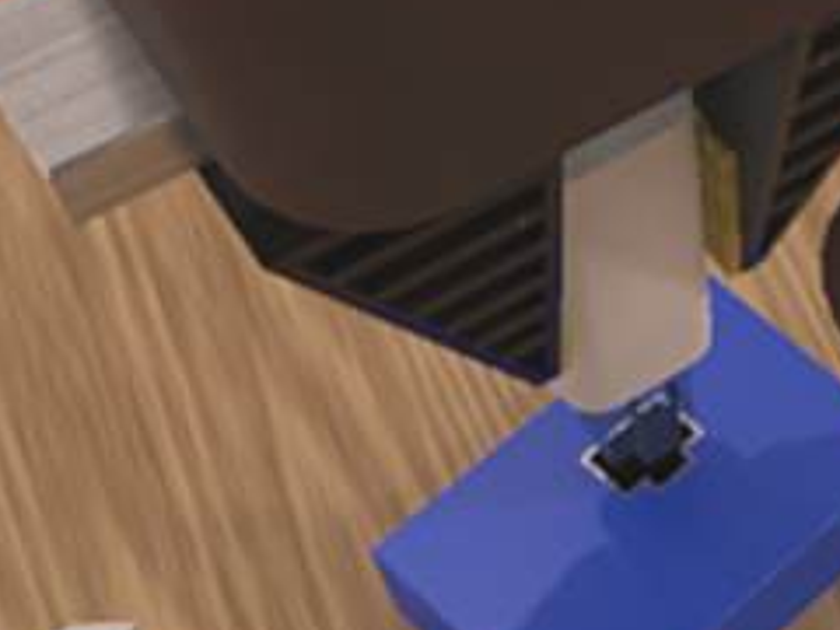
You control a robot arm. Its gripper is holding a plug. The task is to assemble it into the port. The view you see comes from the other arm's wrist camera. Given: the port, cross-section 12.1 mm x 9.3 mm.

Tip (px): (639, 422)
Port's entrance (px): (642, 445)
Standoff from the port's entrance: 0.50 cm
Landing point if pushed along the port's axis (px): (643, 445)
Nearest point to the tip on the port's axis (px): (638, 423)
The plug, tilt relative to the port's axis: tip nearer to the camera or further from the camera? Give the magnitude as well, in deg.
Further, 2°
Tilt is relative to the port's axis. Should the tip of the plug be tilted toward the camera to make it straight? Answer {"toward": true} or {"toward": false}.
{"toward": true}
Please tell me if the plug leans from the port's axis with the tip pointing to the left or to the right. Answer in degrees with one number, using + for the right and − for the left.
-1
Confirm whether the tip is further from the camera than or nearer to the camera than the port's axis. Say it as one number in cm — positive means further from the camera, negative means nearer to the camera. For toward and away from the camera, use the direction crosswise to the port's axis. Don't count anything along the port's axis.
0.01
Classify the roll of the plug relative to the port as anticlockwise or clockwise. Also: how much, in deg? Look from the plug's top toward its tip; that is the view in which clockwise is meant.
Clockwise, 11°
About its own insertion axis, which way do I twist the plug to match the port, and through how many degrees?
Counterclockwise, through 11 degrees.
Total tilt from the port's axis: 2°
